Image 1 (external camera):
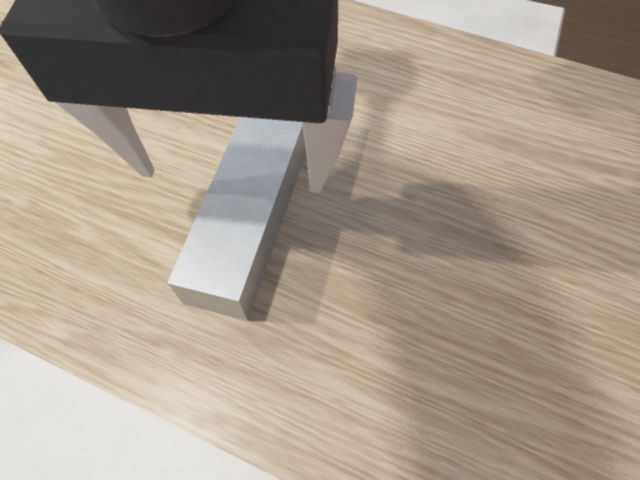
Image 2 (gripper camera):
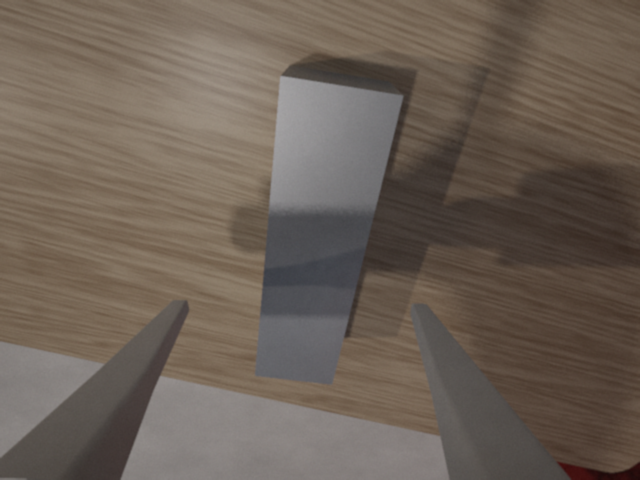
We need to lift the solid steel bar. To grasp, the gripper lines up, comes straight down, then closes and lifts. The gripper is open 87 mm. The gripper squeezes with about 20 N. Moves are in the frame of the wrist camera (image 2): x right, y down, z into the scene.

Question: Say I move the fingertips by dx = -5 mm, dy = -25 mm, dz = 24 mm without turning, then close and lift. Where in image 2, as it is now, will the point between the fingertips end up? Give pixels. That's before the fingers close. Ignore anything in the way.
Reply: [291, 242]

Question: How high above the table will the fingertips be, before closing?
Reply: 13 mm

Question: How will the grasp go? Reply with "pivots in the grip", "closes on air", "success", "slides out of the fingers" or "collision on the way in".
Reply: success
